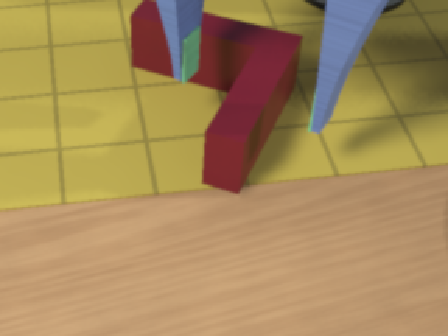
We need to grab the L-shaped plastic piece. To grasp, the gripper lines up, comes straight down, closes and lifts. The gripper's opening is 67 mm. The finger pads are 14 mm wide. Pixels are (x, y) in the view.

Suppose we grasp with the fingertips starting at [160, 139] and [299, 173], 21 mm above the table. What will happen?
It's held firmly, and lifts cleanly.
